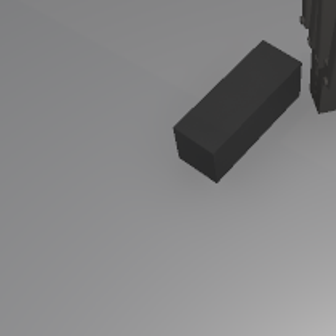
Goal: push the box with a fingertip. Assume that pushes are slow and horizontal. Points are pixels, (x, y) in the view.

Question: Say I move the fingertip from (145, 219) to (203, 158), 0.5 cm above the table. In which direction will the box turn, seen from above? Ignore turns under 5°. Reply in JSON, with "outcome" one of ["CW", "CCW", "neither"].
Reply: {"outcome": "neither"}
